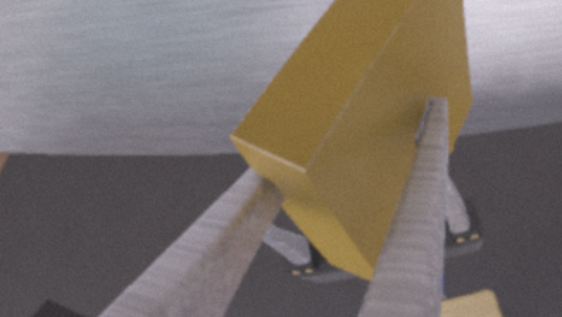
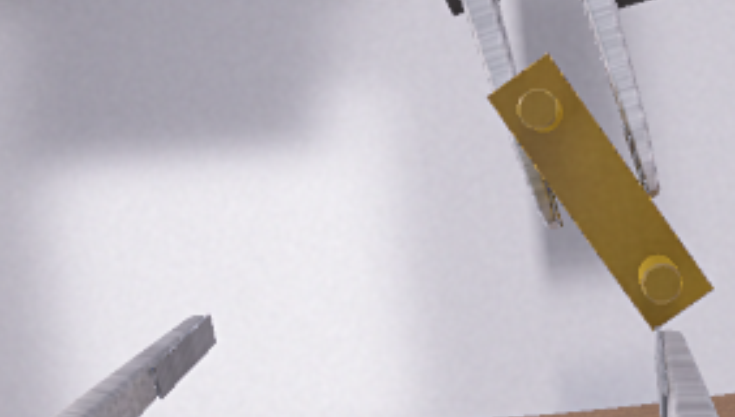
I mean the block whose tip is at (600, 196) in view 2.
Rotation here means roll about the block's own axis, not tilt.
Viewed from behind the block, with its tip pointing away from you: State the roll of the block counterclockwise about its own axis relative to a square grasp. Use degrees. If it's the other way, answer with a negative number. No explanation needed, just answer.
-18

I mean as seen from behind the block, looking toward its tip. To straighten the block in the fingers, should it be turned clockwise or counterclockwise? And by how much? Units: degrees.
Counterclockwise, 18 deg
